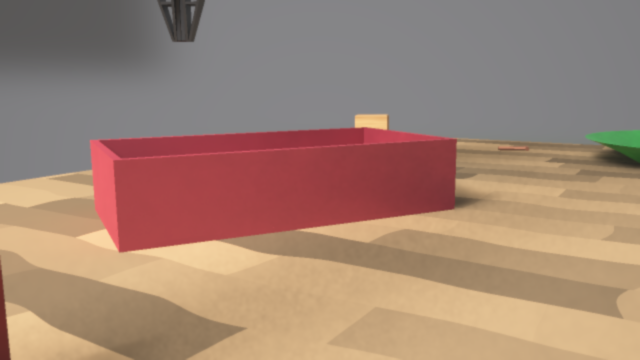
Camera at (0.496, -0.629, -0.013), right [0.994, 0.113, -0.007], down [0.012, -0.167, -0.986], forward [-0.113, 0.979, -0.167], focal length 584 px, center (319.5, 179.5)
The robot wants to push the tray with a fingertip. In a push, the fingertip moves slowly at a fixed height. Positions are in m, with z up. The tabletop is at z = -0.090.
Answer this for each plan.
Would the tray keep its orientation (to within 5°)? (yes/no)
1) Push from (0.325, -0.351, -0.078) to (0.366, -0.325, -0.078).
yes
